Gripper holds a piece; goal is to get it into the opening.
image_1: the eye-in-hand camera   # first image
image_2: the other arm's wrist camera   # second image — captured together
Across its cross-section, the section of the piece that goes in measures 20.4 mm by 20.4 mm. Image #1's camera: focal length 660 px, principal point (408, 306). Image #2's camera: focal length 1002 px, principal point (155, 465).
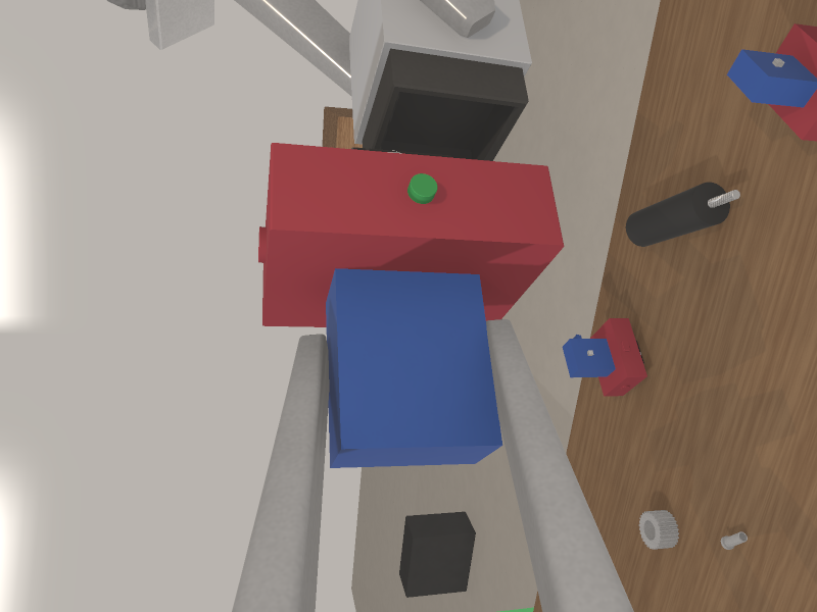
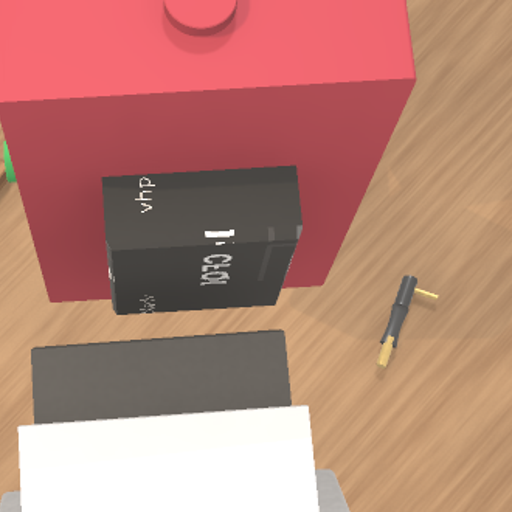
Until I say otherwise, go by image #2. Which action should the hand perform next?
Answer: Shift the piece 6 mm left and 10 mm to the far side. Then slide it straight in.

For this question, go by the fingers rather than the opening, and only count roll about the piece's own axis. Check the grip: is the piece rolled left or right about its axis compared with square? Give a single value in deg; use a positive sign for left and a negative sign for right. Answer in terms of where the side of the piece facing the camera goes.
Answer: 15

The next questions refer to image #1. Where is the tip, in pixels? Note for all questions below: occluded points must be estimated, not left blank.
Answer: (392, 180)

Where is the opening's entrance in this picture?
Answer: (441, 140)

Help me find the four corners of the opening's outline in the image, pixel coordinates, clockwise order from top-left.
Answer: (401, 93), (515, 108), (474, 178), (375, 168)

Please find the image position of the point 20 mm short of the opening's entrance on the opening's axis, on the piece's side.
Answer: (451, 221)

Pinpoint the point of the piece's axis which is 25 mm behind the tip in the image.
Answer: (400, 289)

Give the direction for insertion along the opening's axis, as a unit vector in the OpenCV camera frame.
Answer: [-0.08, -0.91, 0.42]

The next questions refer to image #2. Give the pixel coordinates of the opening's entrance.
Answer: (159, 373)

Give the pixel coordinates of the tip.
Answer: (200, 280)

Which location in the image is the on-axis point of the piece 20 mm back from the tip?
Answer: (187, 118)

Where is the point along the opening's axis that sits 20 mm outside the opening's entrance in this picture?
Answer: (148, 219)

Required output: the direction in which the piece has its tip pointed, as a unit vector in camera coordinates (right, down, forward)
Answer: [0.07, 0.98, -0.20]

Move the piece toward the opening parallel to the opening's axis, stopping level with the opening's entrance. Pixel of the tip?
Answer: (205, 344)

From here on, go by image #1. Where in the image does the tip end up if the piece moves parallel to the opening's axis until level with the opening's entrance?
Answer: (389, 151)
